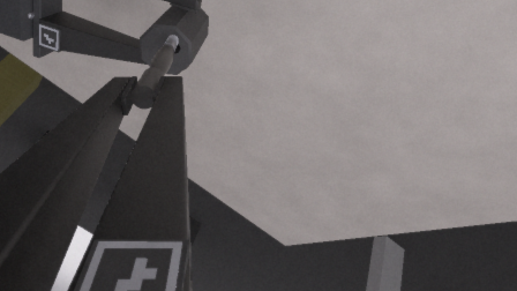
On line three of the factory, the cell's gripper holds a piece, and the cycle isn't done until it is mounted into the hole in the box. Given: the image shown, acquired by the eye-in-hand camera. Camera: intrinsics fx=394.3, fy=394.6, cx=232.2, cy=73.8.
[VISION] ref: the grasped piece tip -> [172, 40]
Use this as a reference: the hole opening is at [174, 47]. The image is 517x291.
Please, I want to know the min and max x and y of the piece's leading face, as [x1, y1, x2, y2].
[167, 34, 178, 46]

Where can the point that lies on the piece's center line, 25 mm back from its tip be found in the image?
[165, 54]

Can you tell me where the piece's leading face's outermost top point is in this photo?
[172, 34]

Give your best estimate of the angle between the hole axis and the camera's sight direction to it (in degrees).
28.0

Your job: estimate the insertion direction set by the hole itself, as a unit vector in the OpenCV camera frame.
[0.15, -0.44, 0.89]

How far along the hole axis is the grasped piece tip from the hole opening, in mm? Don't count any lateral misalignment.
2 mm

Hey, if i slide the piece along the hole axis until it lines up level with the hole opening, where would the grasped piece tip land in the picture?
[173, 39]

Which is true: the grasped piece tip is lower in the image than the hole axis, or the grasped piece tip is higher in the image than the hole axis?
Higher

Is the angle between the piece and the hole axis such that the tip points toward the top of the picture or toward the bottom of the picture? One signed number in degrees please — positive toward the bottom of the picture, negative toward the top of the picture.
5.9

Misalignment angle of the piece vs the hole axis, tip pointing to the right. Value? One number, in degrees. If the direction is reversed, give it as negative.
-8.5

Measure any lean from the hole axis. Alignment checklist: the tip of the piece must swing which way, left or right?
right

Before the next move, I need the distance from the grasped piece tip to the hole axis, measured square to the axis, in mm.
5
